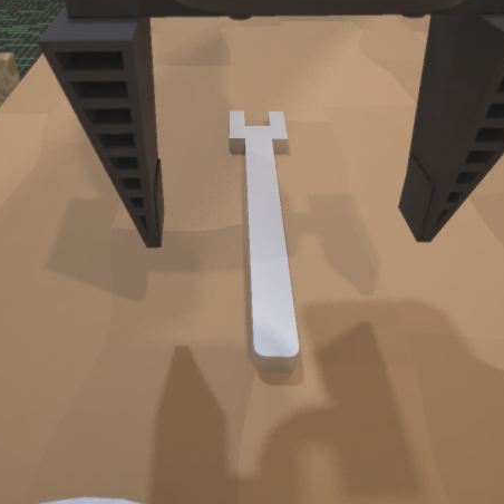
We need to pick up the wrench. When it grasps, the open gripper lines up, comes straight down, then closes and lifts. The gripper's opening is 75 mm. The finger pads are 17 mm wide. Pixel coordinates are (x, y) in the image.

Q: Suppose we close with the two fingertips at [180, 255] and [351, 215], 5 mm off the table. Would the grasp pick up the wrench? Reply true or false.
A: true
